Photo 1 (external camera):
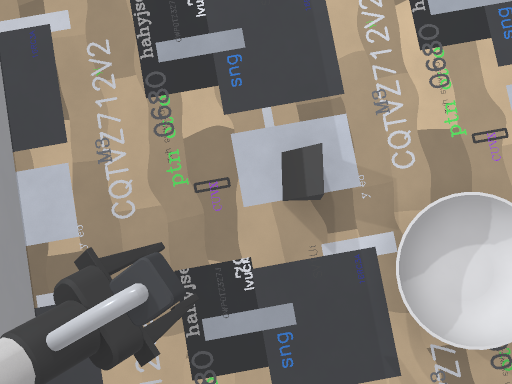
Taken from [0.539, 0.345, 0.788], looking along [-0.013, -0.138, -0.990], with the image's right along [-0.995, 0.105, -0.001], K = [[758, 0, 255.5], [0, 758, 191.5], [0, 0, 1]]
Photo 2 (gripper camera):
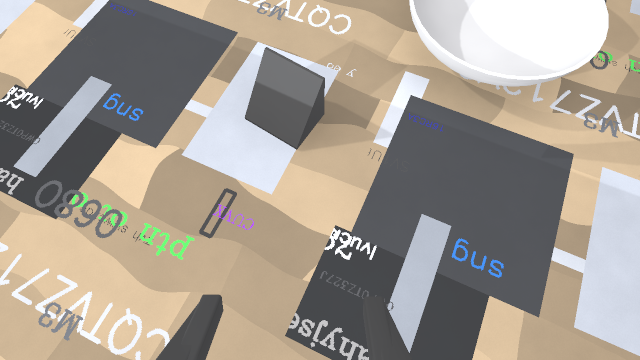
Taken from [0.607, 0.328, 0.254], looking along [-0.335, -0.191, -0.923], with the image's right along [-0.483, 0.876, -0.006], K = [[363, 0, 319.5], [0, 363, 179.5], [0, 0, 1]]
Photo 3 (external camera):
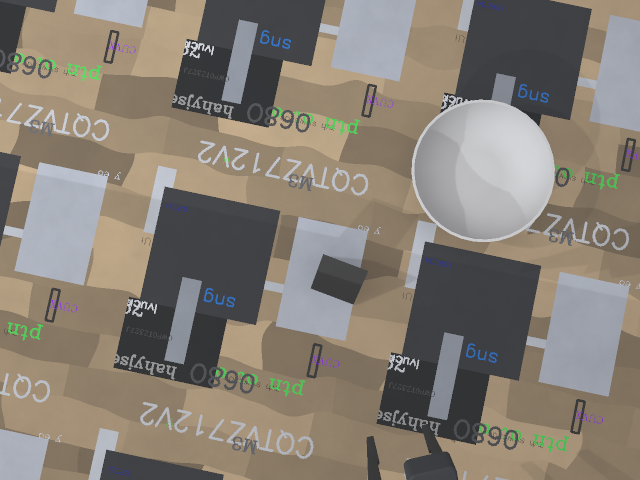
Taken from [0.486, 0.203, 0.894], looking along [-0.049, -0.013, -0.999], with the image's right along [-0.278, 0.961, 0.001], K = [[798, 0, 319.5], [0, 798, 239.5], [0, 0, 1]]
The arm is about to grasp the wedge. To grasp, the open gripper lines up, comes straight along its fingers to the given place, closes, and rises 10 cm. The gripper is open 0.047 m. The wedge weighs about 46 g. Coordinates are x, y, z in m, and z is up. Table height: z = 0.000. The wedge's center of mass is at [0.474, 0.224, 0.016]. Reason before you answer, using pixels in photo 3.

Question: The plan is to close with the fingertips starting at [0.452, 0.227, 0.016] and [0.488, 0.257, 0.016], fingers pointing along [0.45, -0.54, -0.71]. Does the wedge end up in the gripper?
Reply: Open fingertips: [348, 256] and [365, 295]
Their height above the table: 0.016 m
Way in: clear.
The fingers overlap it by 0.018 m from their tips.
They meet a corner or a slope.
That's too steep for friction to hold.
Answer: No.
